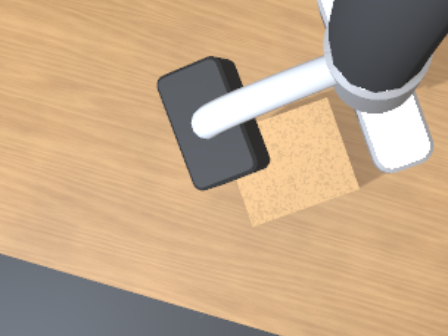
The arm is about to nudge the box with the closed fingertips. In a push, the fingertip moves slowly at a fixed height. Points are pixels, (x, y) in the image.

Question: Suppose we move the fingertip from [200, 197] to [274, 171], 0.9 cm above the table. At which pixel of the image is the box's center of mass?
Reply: [293, 162]

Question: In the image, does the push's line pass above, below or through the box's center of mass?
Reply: Through it

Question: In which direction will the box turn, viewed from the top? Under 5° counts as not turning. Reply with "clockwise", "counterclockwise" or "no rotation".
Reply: no rotation
